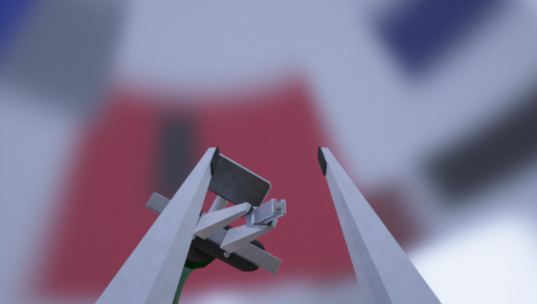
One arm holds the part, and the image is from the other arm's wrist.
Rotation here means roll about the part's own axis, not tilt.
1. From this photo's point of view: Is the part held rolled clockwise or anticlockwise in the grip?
Anticlockwise
